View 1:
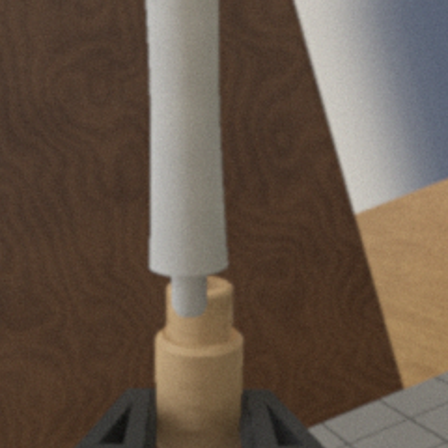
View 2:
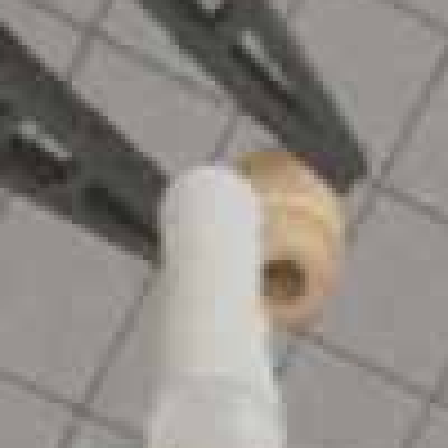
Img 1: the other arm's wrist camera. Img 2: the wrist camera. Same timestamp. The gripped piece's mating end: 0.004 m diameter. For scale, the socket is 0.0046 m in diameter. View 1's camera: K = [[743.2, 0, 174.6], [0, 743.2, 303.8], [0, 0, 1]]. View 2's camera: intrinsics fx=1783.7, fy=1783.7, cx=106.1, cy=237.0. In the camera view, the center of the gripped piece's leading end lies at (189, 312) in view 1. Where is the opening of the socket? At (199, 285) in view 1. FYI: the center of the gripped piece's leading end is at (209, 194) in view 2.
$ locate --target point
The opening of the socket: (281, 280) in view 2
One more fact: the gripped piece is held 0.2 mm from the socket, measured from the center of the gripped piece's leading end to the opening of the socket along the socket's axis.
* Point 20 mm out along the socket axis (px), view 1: (201, 125)
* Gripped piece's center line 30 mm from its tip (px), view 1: (183, 34)
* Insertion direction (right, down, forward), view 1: [0.00, 0.93, 0.36]
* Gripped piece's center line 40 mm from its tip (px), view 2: (215, 381)
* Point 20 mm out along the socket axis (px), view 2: (284, 372)
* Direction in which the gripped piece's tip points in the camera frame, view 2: [0.04, -0.33, 0.94]
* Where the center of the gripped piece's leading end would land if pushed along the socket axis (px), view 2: (209, 193)
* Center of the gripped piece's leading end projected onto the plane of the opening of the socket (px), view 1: (189, 314)
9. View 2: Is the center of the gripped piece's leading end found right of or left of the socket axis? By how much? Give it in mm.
Left, 6.6 mm
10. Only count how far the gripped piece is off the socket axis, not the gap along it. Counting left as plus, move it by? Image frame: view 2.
-6.6 mm
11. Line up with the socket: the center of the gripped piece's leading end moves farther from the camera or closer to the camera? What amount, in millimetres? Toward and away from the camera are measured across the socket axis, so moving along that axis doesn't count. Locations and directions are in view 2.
Farther, 7.9 mm
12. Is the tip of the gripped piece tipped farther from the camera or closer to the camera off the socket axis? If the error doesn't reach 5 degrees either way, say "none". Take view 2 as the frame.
none
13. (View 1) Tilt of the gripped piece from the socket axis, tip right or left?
Right
